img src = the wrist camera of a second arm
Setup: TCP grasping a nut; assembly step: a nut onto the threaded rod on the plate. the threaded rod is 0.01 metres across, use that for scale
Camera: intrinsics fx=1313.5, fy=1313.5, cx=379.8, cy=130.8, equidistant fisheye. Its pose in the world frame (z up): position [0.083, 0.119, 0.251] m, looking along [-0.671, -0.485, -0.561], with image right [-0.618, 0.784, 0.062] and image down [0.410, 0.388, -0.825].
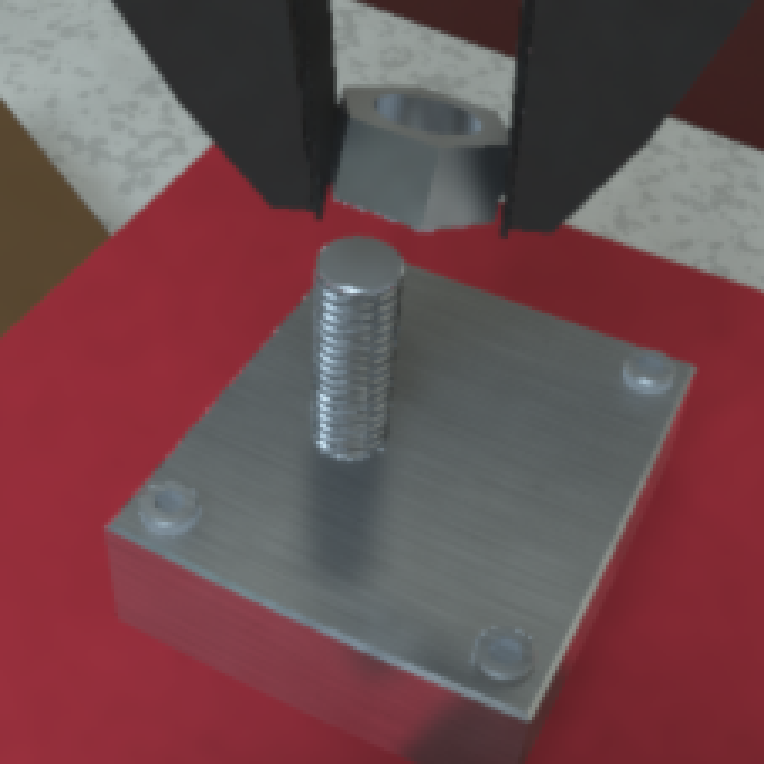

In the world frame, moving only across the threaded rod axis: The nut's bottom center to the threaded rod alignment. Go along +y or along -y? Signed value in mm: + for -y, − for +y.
7.0
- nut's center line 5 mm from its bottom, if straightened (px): (412, 153)
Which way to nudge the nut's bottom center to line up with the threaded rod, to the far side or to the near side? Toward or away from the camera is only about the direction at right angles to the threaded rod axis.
far side
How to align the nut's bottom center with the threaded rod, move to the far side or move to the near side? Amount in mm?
5.8 mm to the far side
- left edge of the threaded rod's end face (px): (316, 258)
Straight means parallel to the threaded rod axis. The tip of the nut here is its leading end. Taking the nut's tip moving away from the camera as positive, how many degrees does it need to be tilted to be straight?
16°
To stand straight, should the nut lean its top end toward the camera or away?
toward
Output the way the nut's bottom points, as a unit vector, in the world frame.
[0.29, 0.05, -0.96]
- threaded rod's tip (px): (360, 262)
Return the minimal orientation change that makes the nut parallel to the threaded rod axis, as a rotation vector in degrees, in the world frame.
[-3, 17, 0]
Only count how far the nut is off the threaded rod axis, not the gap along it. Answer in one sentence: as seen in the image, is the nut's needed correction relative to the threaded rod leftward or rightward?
Its needed correction is leftward.
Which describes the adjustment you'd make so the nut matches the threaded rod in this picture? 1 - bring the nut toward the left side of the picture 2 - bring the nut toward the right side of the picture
1
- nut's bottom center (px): (408, 194)
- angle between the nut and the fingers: 35°
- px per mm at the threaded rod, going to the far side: 5.9
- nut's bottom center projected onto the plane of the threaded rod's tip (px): (398, 300)
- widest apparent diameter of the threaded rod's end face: 88 px
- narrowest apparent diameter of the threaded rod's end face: 56 px
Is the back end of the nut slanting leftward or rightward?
It slants rightward.
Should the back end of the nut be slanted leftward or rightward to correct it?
It should be slanted leftward.
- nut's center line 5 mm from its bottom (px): (419, 147)
